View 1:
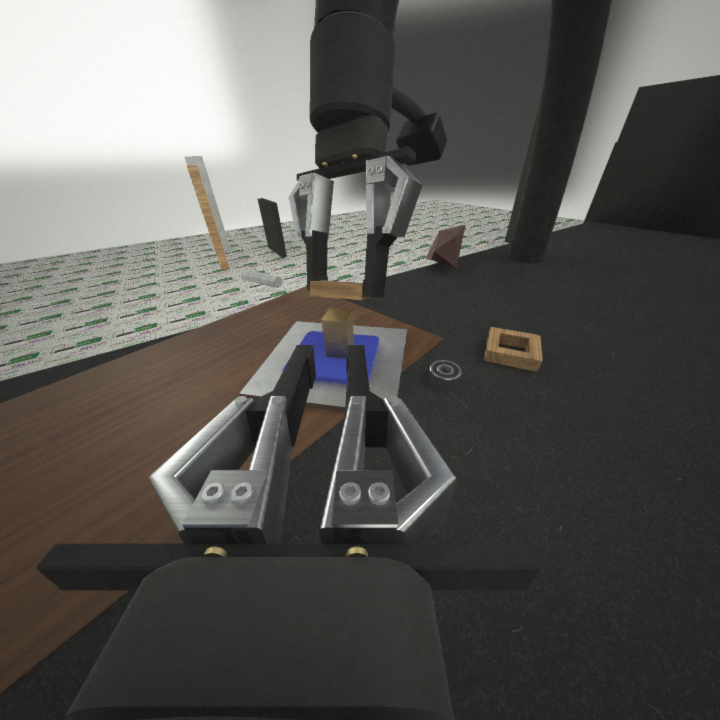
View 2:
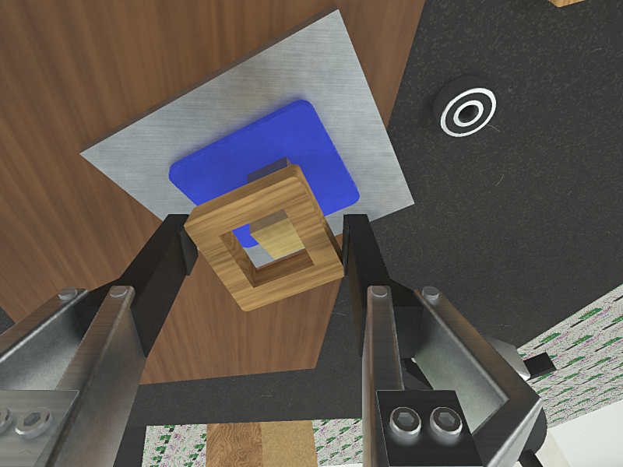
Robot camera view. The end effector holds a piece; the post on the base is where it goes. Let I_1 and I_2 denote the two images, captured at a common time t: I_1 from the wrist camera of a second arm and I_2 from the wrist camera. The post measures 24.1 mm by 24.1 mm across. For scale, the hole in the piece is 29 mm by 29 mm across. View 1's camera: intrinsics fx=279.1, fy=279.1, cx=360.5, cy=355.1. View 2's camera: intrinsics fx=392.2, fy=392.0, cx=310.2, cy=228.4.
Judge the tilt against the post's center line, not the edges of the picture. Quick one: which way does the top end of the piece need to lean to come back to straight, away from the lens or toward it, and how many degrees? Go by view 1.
Toward the lens, 19°
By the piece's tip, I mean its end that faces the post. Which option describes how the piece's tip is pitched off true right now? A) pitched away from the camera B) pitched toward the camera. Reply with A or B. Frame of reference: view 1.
B
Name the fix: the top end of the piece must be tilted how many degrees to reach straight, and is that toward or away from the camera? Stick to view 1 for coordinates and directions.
19 degrees toward the camera
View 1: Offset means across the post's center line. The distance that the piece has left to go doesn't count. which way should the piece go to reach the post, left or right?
left
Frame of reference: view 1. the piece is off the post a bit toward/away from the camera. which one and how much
away, 16.7 mm
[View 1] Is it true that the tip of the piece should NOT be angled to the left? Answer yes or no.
yes
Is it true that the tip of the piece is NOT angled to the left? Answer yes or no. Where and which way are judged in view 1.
no
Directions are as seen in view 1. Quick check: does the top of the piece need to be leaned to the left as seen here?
Yes.
